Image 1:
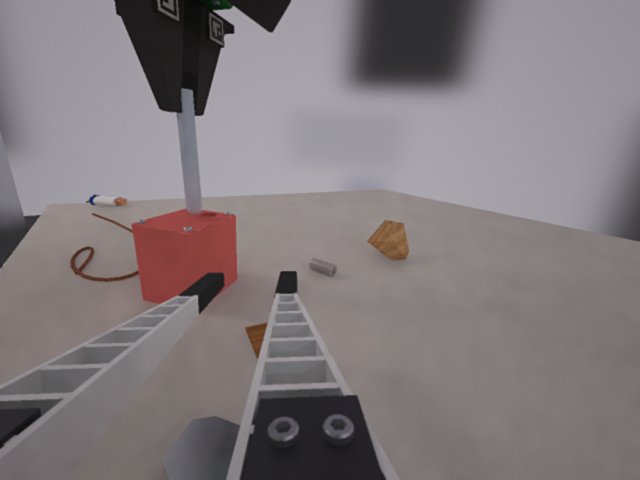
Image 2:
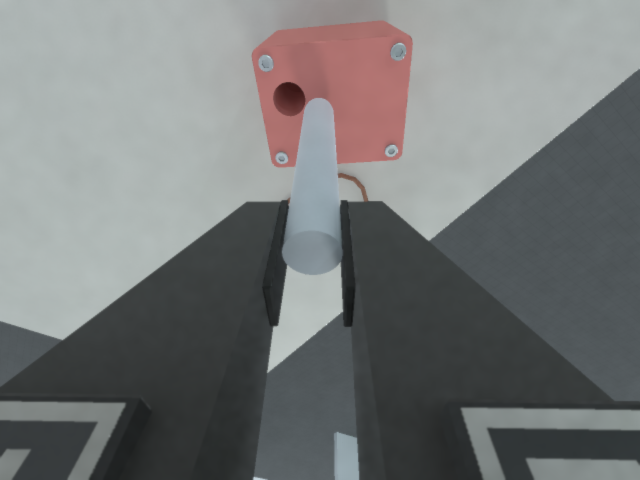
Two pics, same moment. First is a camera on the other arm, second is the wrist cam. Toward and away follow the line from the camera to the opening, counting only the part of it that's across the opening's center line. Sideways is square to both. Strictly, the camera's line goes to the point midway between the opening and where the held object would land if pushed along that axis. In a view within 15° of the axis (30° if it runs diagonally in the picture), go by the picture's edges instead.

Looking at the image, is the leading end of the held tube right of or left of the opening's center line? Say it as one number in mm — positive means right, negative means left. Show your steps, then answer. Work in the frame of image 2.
Tip at [319, 109], opening at [289, 99]
Gap along the axis ≈ 2.2 mm
Pushed straight in, it lands at [319, 107]
Its miss has a component of 31.0 px right
Scale that way ≈ 2.41 px/mm
Offset = 31.0 / 2.41 = 12.9 mm
Answer: 12.9
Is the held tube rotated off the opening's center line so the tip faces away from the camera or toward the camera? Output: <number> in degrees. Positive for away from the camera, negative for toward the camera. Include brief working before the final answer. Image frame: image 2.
If it were straight, the held tube would be seen about 16° from end-on
It's seen about 17° from end-on
Its tail end leans 17 - 16 = 1° away from the camera, so its tip points toward the camera
Answer: -1
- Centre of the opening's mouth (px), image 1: [208, 214]
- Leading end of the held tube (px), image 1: [194, 214]
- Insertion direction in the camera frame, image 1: [-0.06, 0.94, 0.33]
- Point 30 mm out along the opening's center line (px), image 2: [280, 124]
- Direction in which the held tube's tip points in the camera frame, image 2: [0.01, -0.65, 0.76]
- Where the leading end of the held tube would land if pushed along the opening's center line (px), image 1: [195, 217]
